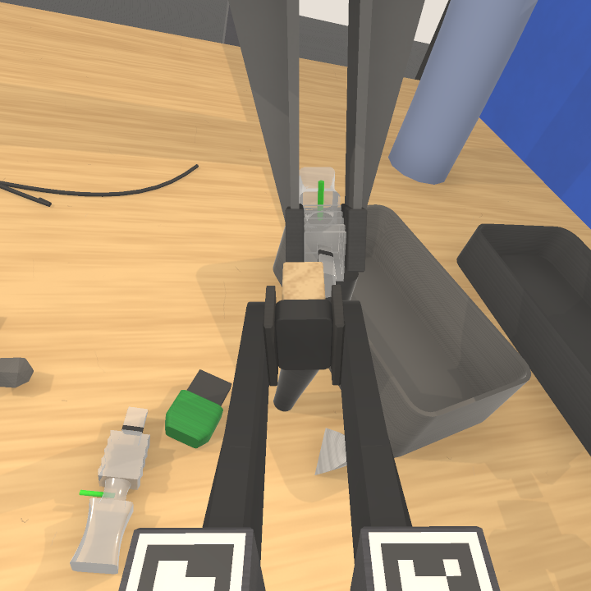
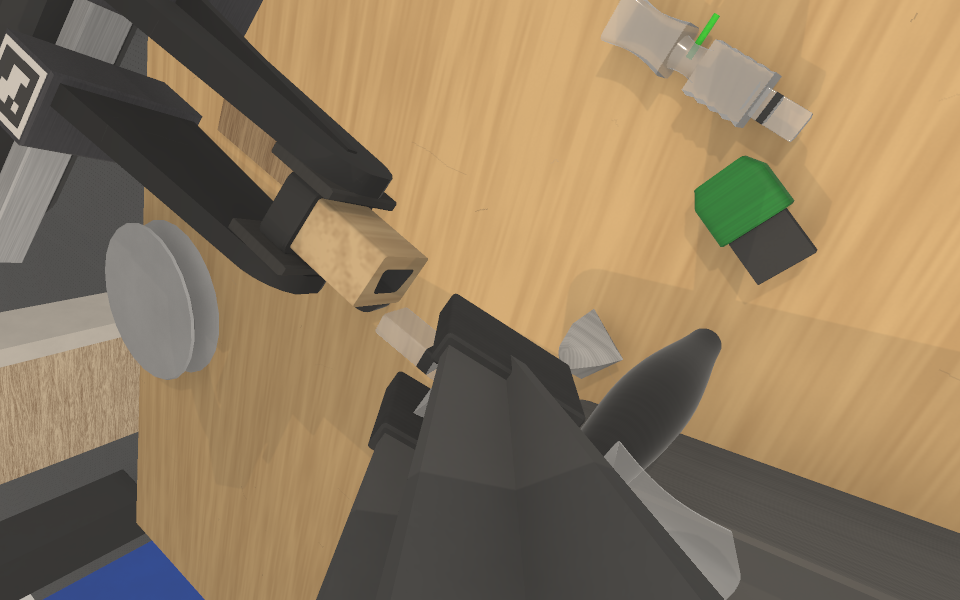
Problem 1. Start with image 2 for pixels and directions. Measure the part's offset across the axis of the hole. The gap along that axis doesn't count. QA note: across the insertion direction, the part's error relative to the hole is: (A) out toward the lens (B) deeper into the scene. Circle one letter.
B
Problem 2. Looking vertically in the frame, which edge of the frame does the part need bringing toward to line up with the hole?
The top edge
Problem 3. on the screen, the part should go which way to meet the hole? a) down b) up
b
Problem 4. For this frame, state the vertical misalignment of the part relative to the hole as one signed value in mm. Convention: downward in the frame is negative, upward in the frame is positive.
-5.7 mm
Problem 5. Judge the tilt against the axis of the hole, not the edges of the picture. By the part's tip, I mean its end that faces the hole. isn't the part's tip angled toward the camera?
yes
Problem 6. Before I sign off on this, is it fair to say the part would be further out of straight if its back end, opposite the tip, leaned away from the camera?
Yes
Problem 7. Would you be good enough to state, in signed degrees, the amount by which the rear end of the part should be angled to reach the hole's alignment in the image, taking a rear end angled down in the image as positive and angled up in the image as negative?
+2.7°
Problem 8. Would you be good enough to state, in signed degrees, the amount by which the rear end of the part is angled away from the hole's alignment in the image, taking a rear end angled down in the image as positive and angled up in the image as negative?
-2.7°
